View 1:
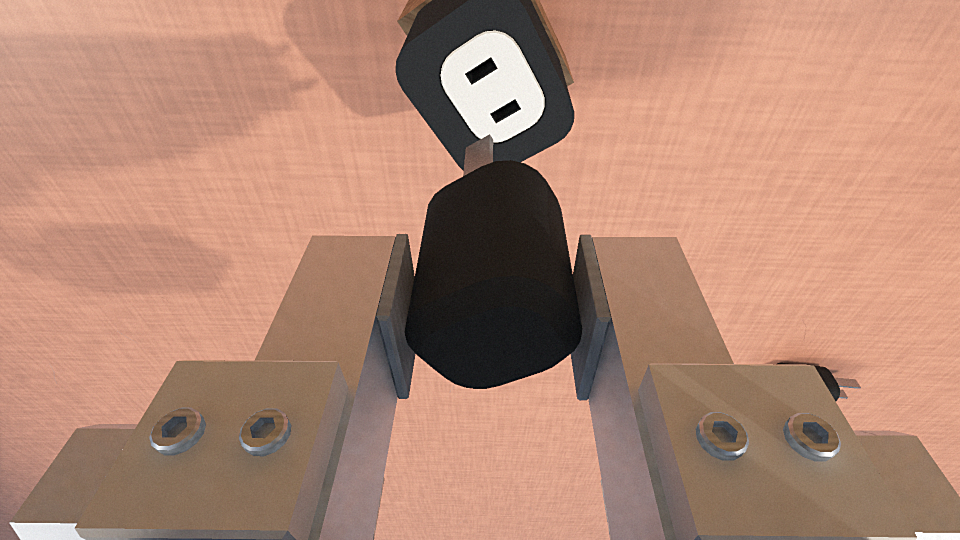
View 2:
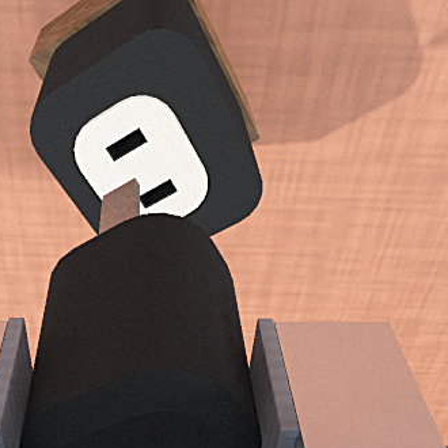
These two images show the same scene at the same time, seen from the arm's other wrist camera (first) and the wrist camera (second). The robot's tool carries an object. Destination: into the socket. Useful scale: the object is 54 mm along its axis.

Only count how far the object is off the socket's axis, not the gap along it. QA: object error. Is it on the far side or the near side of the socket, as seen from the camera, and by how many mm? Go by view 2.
Near side, 5 mm

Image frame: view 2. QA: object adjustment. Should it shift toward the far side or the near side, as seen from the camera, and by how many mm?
Far side, 5 mm

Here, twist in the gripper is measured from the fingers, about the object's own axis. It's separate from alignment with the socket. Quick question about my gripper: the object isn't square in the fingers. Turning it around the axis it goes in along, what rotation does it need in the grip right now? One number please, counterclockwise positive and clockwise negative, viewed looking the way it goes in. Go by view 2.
-31°
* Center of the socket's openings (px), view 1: (493, 91)
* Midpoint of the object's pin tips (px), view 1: (494, 164)
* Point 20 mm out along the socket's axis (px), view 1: (493, 125)
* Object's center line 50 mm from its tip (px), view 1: (493, 332)
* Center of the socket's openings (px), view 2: (142, 170)
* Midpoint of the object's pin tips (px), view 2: (141, 219)
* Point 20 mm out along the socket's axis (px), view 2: (142, 219)
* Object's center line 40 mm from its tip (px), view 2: (140, 384)
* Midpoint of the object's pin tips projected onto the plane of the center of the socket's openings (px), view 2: (141, 146)
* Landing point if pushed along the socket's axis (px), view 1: (494, 110)

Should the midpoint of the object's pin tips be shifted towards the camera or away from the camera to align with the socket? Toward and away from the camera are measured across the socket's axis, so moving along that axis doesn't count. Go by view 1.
Towards
